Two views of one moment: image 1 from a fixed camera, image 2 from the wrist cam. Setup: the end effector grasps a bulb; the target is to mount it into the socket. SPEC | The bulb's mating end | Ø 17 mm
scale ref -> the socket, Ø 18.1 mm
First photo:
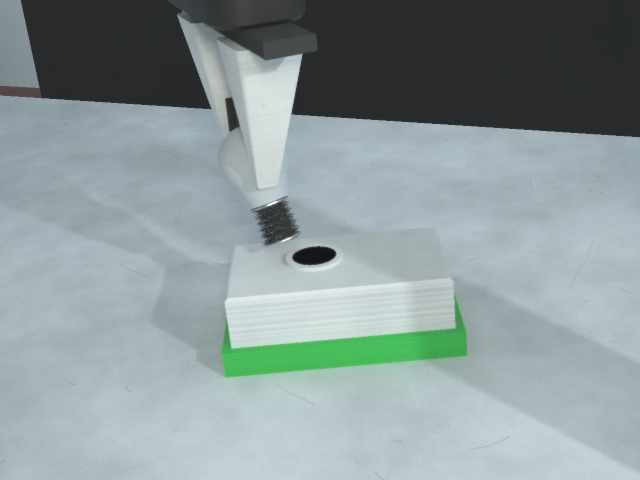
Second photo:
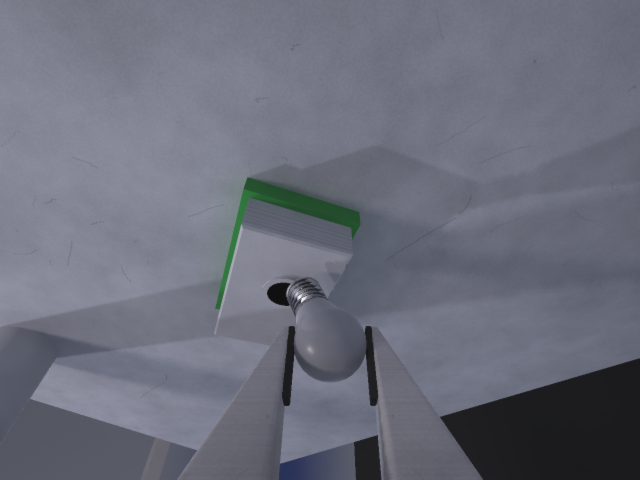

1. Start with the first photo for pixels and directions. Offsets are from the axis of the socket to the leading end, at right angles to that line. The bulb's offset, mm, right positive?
-11.8 mm

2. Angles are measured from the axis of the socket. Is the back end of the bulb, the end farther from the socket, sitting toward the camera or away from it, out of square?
Away from it

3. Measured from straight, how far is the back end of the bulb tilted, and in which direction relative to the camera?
18.7°, away from the camera

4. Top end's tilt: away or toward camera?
away

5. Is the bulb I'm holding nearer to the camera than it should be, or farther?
It's farther than it should be.

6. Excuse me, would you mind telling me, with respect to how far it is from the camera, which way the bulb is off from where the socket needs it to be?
Too far from the camera

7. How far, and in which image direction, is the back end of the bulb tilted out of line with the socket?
14.6° to the left
